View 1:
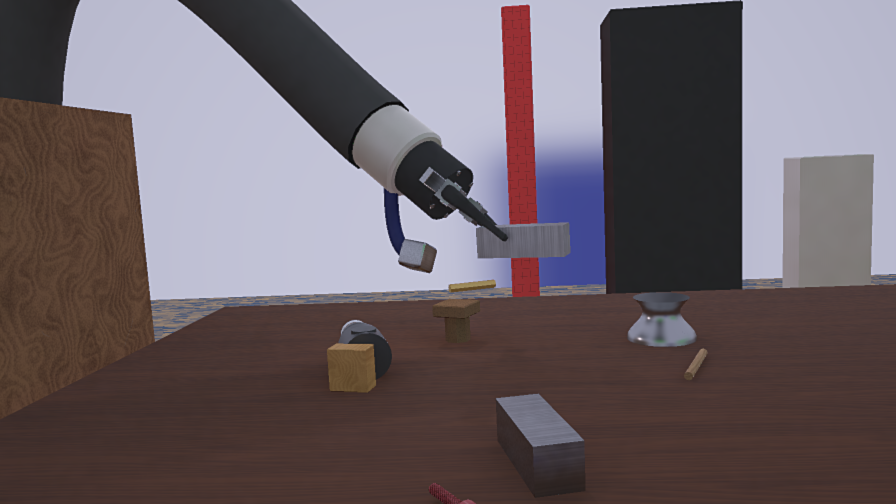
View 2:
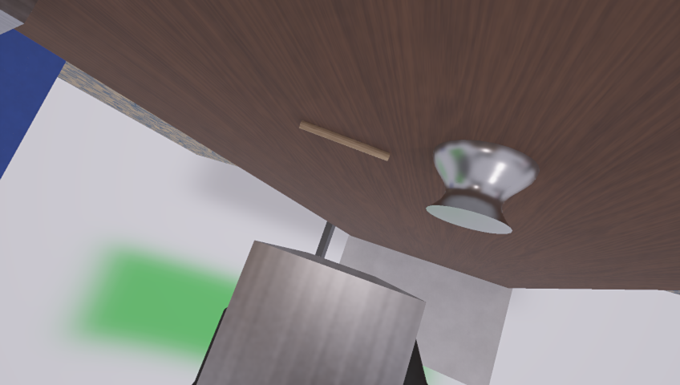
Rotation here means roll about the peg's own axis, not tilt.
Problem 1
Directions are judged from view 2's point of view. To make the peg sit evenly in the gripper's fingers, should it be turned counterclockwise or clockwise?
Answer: Counterclockwise
